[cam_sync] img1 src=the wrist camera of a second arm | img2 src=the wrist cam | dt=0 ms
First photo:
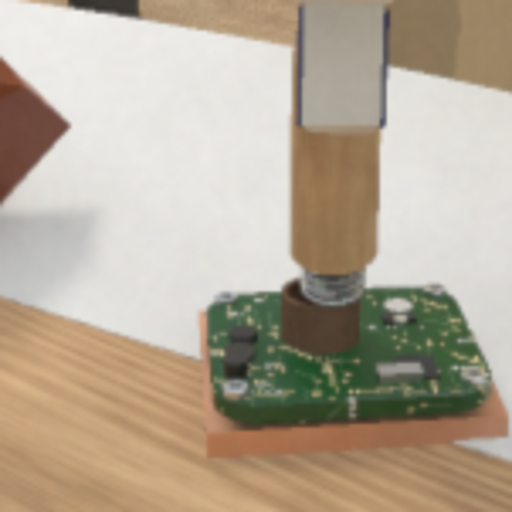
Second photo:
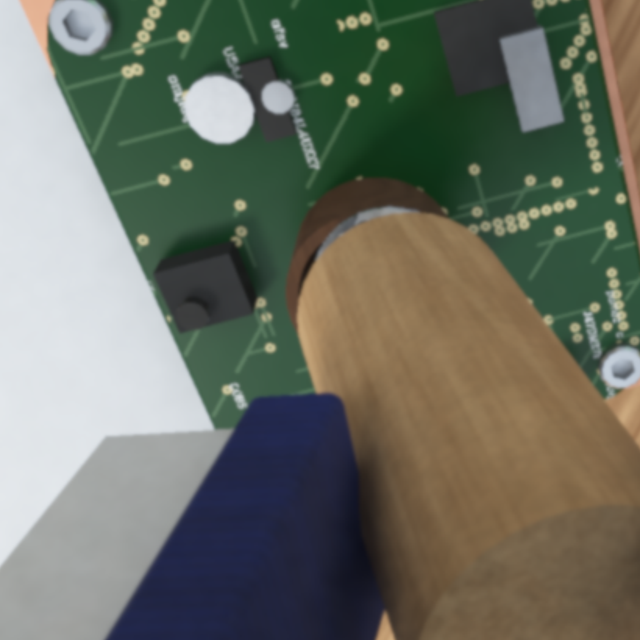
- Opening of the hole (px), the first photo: (321, 290)
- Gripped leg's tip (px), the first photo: (332, 287)
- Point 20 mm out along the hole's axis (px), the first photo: (322, 214)
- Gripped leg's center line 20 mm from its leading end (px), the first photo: (334, 218)
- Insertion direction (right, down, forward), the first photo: [-0.04, 0.84, 0.53]
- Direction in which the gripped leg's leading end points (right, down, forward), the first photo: [-0.05, 0.73, 0.69]
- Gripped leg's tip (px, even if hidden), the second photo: (385, 276)
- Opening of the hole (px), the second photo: (376, 297)
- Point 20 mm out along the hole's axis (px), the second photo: (371, 381)
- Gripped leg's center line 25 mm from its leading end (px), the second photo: (437, 374)
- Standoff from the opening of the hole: 2 mm
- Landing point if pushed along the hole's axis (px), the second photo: (386, 270)
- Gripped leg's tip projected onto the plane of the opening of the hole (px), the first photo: (332, 293)
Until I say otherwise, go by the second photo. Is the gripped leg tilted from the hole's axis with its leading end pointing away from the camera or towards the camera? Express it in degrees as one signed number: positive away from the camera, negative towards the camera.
2
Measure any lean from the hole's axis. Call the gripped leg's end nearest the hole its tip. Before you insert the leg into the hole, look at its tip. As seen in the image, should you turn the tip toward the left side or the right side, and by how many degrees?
The right side, 11 degrees
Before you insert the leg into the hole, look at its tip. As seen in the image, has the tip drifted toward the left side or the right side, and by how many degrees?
The left side, 11 degrees
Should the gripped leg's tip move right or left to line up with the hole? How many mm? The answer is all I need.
1 mm left
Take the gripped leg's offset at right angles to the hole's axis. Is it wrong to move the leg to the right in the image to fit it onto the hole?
Yes
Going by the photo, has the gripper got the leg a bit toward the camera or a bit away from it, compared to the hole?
A bit toward the camera, 3 mm.
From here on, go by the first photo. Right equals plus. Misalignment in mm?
3 mm
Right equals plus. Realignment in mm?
-3 mm
